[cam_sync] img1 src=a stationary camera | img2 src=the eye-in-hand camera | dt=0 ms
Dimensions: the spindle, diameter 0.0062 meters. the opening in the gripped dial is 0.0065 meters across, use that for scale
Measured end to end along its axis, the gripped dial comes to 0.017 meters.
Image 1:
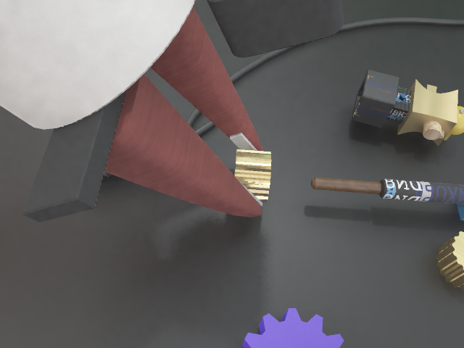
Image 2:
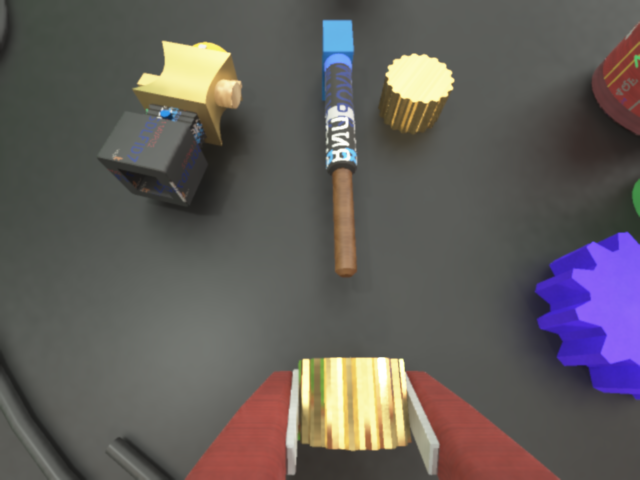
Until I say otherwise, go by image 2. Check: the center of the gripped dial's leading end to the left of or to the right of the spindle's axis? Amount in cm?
0.0 cm

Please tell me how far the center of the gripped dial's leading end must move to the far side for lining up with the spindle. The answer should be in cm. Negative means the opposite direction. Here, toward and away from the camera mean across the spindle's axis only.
0.2

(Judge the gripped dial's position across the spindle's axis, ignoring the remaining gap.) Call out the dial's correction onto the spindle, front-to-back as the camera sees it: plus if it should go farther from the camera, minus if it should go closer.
+2 mm

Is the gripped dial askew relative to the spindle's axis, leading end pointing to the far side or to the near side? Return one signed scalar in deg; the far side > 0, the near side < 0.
0
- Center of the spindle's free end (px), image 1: (311, 182)
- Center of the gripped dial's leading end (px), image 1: (268, 176)
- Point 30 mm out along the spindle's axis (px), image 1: (252, 178)
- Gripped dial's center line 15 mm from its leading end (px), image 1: (238, 174)
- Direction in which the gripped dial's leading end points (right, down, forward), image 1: [1.00, 0.08, 0.00]
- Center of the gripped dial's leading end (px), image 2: (350, 360)
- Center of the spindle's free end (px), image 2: (346, 275)
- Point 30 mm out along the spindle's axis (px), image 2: (351, 395)
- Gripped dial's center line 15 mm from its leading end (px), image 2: (353, 430)
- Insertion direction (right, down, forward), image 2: [0.00, -0.92, 0.40]
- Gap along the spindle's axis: 2.2 cm
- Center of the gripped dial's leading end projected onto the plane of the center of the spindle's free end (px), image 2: (346, 273)
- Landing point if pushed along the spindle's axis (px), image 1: (312, 180)

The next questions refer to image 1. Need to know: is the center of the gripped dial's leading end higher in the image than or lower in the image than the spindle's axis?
Higher

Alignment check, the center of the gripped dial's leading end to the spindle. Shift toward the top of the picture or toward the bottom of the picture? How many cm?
Down, 0.1 cm
